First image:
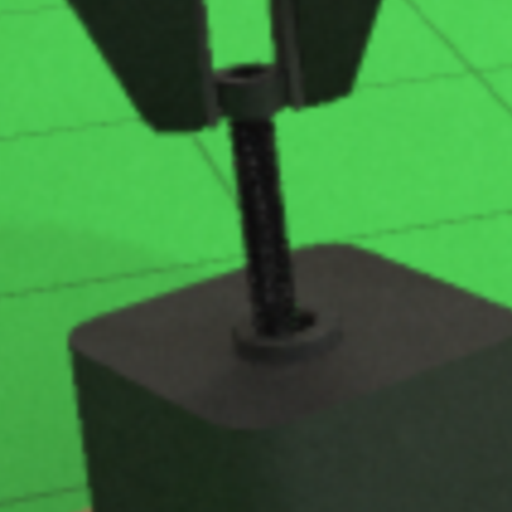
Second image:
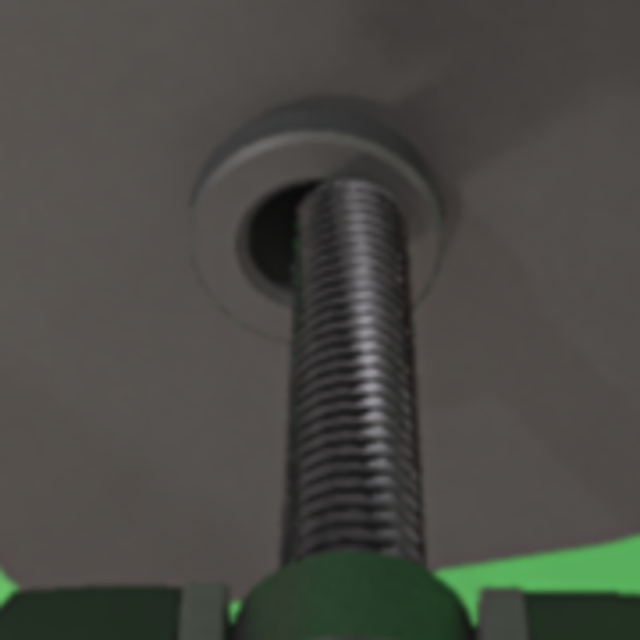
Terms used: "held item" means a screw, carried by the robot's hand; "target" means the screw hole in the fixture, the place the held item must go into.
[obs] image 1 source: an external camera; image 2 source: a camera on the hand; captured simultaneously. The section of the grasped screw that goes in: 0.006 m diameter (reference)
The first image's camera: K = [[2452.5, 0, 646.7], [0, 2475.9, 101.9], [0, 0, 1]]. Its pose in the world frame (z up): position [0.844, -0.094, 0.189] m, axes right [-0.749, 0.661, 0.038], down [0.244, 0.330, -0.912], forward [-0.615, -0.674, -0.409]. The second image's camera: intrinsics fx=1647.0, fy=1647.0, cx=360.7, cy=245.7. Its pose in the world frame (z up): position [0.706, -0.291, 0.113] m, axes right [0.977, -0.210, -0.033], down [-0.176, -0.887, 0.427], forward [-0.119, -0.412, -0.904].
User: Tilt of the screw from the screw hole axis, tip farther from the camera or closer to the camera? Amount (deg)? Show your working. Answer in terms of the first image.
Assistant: Tip at (276, 327)
30 mm back along its center line: (248, 101)
If it were straight, that would be at (250, 101)
The difference has a component of 0.1 px closer to the camera
At about 2.38 px/mm, that's 0.1 / 2.38 = 0.0 mm
Its tail end leans asin(0.0 / 30) = 0° that way
Final answer: 0 degrees
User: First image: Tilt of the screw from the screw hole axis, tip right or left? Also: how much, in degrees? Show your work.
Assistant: Tip at (276, 327)
30 mm back along its center line: (248, 101)
If it were straight, that would be at (250, 101)
The difference has a component of 1.5 px left
At about 8.22 px/mm, that's 1.5 / 8.22 = 0.2 mm
Its tail end leans asin(0.2 / 30) = 0° that way
Final answer: 0 degrees
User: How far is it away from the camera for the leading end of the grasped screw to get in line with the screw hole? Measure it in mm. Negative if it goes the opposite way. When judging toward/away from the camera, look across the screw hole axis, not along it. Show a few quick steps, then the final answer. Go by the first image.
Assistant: The first image: tip at (276, 327), screw hole at (285, 321)
The second image: tip at (352, 223), screw hole at (315, 247)
Let g be the gap along the axis, d the offset away from the first image's camera, and s the offset to the right in the first image
s ≈ -1.3 mm
In the first image it looks -0.7 mm out along the axis: 0.93 g + 0.37 d = -0.7
In the second image it looks -1.3 mm out along the axis: 0.56 g + 0.8 d - 0.22 s = -1.3
Solving: g = 0.0 mm, d = -2.0 mm
Final answer: 2.0
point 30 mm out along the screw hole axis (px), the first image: (260, 96)
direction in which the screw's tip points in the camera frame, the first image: [0.07, 0.95, 0.31]
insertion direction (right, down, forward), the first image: [0.06, 0.95, 0.30]
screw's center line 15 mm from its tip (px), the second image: (352, 404)
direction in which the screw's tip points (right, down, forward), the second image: [0.00, -0.55, 0.83]
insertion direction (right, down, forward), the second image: [0.00, -0.55, 0.83]
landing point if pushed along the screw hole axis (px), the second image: (352, 221)
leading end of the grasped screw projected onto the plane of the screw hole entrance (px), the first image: (276, 329)
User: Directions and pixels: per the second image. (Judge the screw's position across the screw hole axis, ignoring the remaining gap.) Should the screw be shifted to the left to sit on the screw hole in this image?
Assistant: Yes
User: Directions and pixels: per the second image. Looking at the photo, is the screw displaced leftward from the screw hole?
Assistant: No
